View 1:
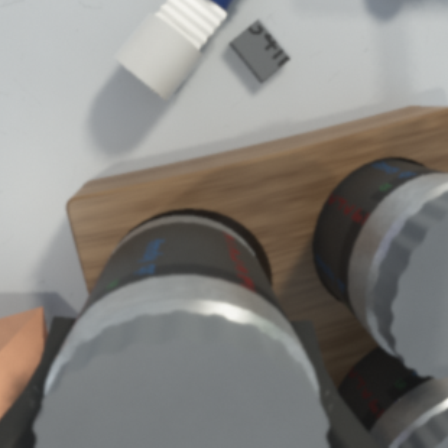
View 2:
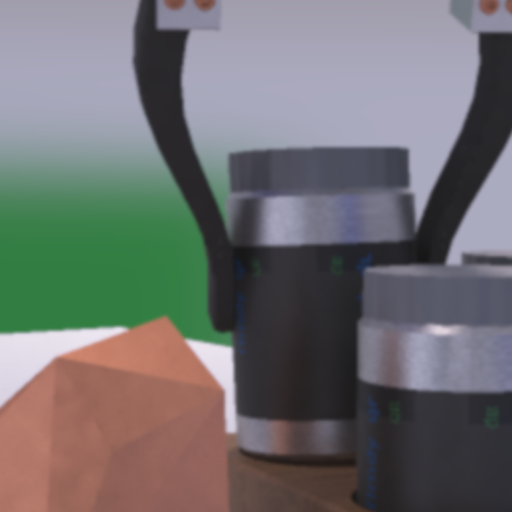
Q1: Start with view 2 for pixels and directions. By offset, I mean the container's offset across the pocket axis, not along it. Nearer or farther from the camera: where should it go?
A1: farther
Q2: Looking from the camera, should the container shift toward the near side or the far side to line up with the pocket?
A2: Far side
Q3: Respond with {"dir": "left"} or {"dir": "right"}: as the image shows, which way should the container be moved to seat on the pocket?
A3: {"dir": "right"}
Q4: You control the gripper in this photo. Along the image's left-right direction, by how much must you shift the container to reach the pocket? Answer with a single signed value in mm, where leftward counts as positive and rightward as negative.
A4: -2 mm
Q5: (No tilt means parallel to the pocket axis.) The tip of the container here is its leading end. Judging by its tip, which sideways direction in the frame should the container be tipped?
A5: Left
